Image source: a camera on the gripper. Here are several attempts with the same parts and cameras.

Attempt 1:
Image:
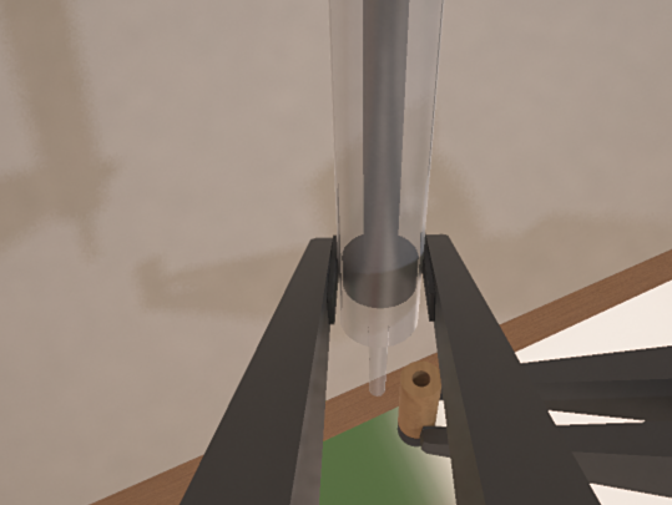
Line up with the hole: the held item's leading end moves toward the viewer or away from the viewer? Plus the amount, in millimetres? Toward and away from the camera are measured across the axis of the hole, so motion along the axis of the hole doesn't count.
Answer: away, 12 mm

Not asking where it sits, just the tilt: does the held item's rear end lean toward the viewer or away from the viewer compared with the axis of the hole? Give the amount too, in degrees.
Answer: away, 5 deg

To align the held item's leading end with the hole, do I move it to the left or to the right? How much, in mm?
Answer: right, 10 mm
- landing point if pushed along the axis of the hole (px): (376, 422)

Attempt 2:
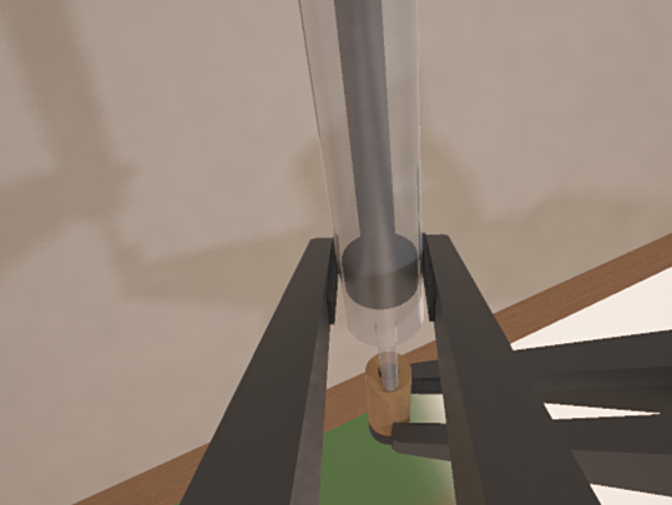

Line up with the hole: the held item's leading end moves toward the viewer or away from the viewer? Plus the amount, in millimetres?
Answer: away, 3 mm

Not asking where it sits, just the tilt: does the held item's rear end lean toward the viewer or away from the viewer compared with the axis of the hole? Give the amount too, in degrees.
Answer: away, 4 deg

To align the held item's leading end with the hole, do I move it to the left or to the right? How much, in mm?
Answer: 0 mm
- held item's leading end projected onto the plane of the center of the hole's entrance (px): (390, 384)

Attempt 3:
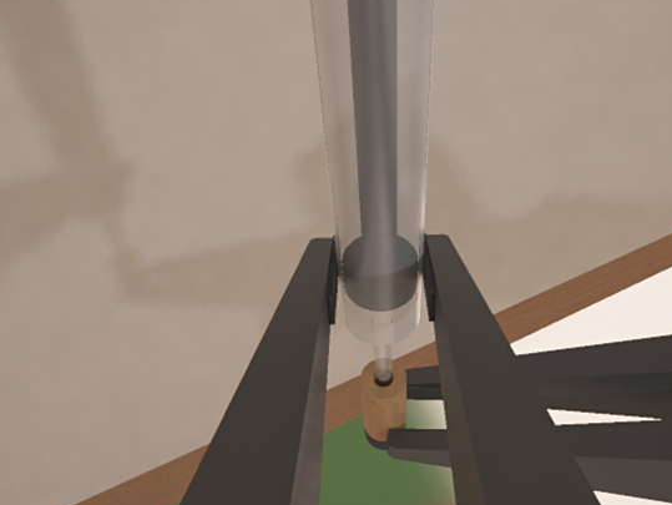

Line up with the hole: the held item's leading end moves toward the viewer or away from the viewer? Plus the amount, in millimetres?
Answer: 0 mm

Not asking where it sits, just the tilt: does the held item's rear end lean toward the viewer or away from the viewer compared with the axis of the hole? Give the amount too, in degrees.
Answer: 0 deg

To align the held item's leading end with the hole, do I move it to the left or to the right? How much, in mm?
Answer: 0 mm
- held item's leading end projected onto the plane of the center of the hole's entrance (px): (383, 377)

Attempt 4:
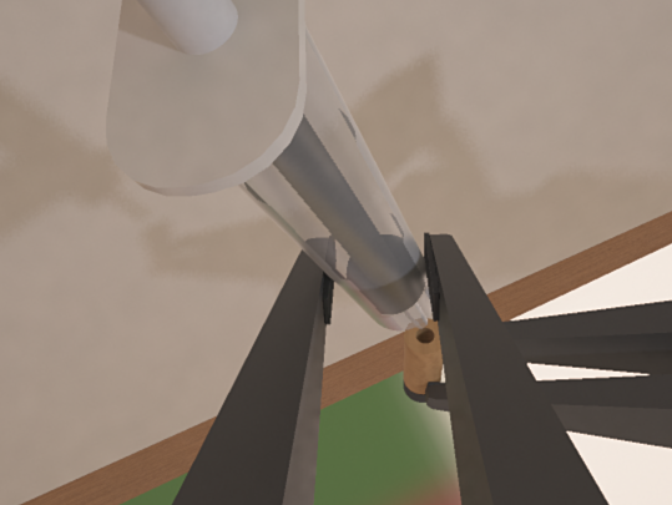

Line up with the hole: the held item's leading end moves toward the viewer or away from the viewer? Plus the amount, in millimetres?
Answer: away, 1 mm

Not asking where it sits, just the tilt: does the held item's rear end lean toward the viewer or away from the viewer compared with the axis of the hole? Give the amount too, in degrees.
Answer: toward, 20 deg

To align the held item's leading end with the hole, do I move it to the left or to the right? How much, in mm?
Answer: right, 1 mm
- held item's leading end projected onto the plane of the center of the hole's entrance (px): (419, 340)

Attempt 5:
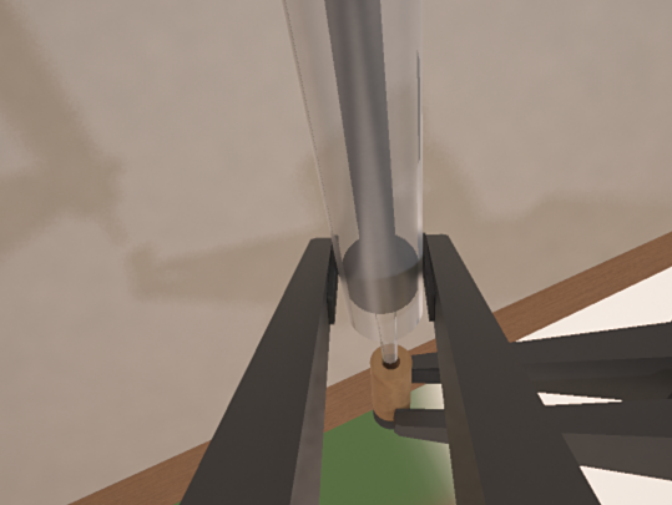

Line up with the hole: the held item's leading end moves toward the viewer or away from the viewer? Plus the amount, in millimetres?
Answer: away, 5 mm

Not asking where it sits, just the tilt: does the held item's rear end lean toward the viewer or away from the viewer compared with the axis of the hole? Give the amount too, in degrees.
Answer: toward, 8 deg

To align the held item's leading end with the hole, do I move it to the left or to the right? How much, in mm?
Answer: 0 mm
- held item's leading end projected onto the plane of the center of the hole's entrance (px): (390, 380)

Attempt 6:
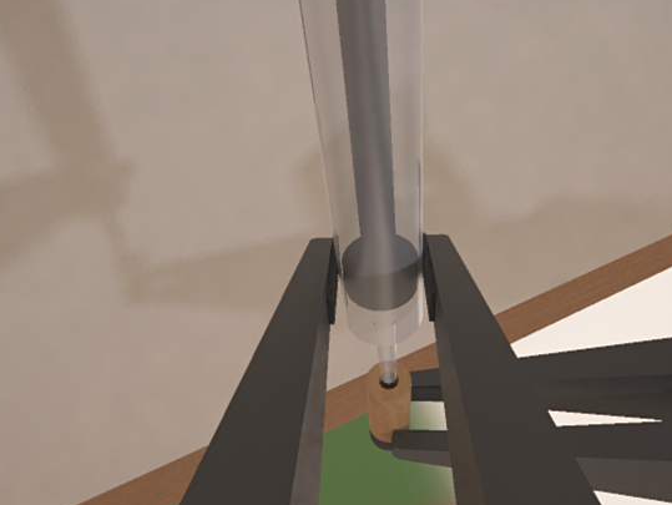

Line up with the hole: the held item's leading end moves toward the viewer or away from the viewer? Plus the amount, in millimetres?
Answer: away, 2 mm

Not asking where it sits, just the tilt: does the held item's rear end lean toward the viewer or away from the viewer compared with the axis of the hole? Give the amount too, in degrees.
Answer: away, 1 deg

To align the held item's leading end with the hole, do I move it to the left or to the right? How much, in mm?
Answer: 0 mm
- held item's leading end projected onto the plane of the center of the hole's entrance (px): (388, 387)

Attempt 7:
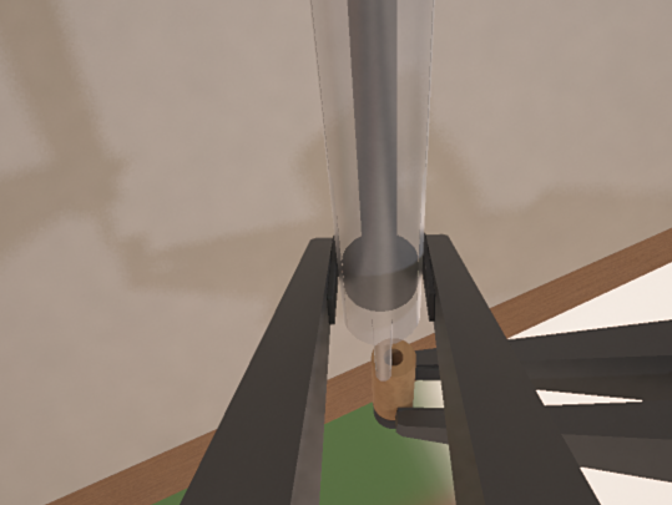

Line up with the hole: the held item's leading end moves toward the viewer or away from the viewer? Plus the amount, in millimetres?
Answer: away, 5 mm

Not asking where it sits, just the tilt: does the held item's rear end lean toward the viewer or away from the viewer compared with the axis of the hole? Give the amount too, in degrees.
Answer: away, 1 deg

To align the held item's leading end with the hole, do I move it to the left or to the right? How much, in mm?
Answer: right, 2 mm
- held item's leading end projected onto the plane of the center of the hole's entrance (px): (383, 378)

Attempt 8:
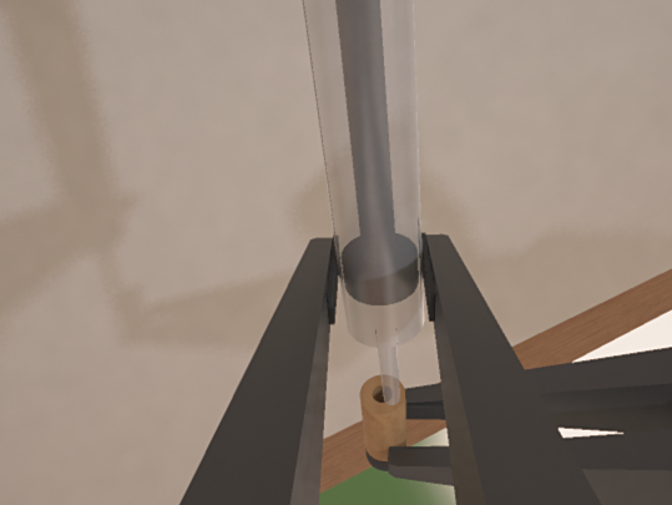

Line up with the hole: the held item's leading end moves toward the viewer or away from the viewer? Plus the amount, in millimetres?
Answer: away, 6 mm

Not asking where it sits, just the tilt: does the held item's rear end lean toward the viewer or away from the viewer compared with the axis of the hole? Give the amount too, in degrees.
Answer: away, 7 deg

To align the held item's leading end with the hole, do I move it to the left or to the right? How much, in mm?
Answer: left, 2 mm
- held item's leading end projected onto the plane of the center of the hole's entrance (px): (392, 415)
